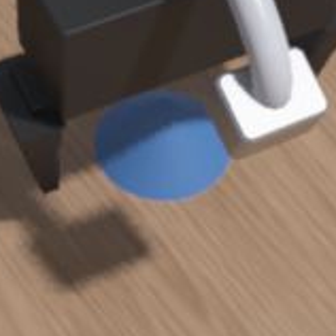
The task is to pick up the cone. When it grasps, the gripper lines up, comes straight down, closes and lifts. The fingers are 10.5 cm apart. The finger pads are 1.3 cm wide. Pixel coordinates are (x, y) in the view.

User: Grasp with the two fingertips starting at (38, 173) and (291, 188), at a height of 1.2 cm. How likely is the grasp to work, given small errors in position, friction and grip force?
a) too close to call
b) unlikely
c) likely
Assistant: b
